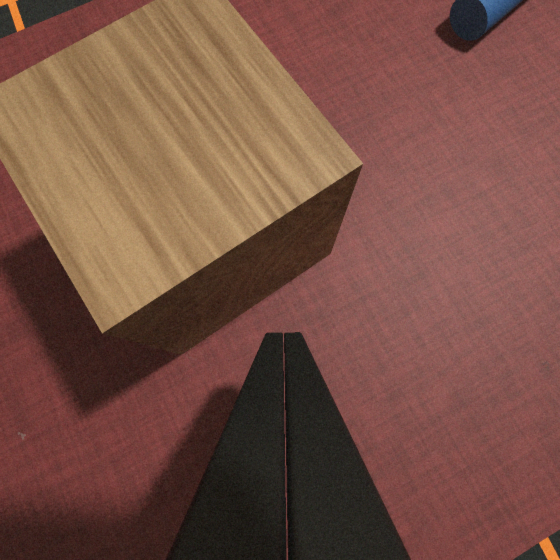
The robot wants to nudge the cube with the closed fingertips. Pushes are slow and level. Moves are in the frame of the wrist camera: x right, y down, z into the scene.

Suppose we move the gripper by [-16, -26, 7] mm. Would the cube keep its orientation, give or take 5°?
Yes
